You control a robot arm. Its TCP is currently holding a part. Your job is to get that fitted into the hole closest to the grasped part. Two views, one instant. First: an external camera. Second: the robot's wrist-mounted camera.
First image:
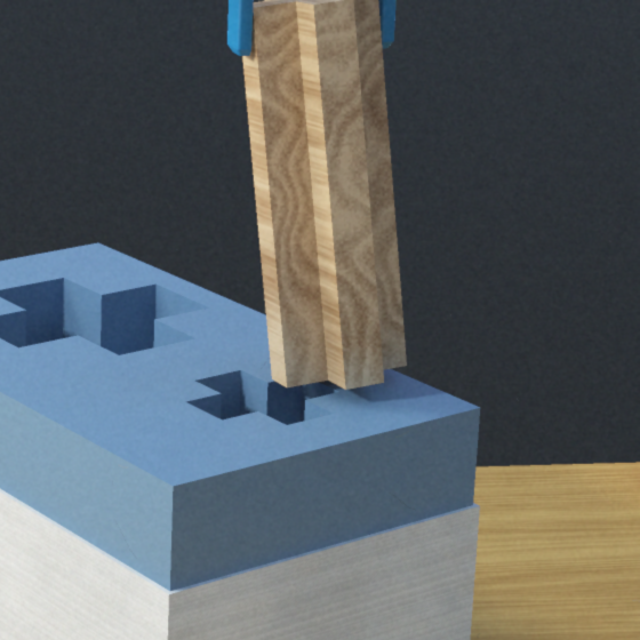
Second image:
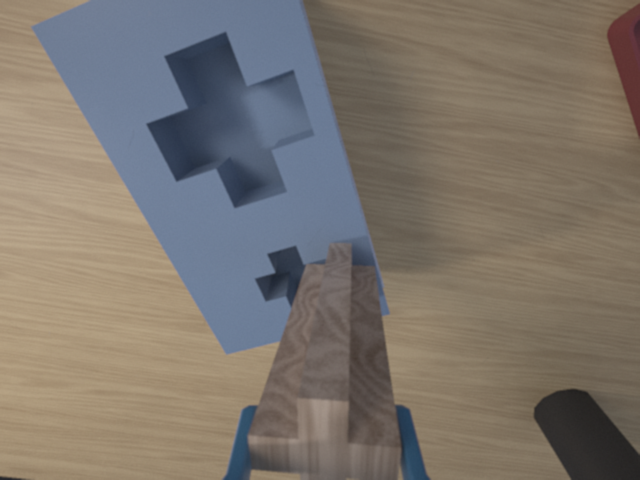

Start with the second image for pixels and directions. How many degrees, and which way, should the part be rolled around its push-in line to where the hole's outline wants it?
17.2° counterclockwise.
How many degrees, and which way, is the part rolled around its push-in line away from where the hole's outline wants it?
17.2° clockwise.
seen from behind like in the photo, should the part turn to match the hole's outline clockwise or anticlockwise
anticlockwise
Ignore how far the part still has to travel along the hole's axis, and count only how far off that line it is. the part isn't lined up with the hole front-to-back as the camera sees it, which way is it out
forward, toward the camera
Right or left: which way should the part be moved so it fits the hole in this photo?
left
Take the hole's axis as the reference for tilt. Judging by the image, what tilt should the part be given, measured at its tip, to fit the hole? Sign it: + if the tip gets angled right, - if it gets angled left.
-5.3°
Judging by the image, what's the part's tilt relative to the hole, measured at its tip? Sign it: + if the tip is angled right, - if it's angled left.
5.3°
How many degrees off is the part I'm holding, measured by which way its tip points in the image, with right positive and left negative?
5.3°
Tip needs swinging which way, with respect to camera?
Toward the camera.
